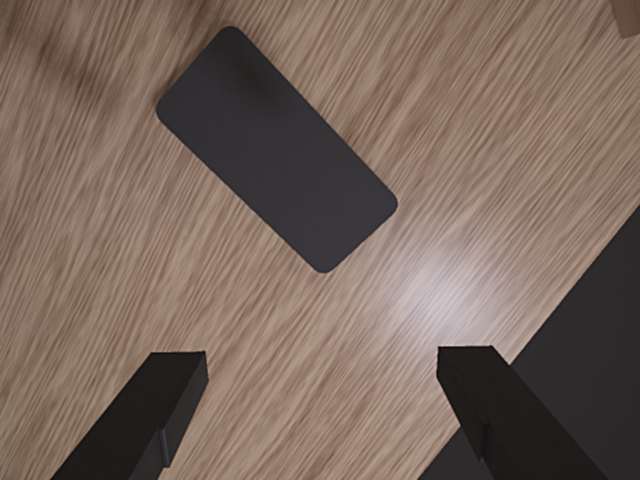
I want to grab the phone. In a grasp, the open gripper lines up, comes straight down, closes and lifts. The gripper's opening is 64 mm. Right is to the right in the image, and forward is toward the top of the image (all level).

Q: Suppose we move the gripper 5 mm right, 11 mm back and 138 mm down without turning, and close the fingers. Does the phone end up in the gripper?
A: No

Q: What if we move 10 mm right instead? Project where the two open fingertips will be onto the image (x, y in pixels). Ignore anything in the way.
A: (243, 365) and (472, 361)

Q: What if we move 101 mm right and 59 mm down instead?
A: (481, 287) and (629, 284)

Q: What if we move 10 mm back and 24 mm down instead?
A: (229, 352) and (413, 349)

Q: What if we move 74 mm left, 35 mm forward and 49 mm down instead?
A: (40, 212) and (208, 208)

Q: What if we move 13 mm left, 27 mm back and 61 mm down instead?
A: (221, 343) and (363, 340)

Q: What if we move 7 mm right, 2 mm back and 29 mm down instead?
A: (249, 325) and (430, 321)

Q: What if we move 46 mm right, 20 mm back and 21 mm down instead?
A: (362, 382) and (547, 378)
